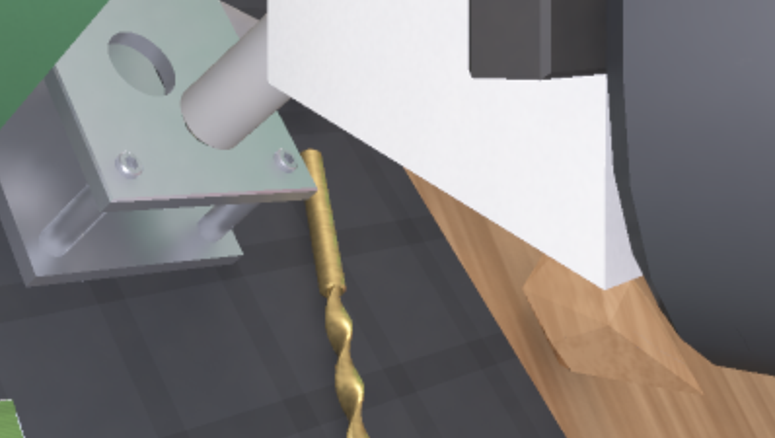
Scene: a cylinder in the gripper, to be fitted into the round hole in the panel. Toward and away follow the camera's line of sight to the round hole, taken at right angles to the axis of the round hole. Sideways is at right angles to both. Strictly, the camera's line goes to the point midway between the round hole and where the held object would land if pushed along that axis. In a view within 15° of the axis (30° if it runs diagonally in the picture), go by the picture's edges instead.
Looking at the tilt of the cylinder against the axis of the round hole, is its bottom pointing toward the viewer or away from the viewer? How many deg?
1 deg away

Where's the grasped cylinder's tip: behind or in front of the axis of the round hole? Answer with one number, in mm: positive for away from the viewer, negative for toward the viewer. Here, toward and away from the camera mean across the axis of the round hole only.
-24.5

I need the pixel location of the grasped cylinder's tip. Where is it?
(202, 125)

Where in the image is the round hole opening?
(142, 63)

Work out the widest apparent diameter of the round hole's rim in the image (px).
81

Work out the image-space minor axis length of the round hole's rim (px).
47

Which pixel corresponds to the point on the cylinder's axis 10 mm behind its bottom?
(247, 84)

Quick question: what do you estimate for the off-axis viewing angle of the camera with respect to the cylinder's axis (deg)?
53

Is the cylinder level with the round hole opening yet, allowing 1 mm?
no

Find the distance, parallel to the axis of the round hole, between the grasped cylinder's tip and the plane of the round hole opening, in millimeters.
17.2 mm

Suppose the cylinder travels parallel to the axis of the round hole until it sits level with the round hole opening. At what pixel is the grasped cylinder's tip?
(134, 193)

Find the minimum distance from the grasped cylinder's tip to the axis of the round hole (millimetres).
27.6
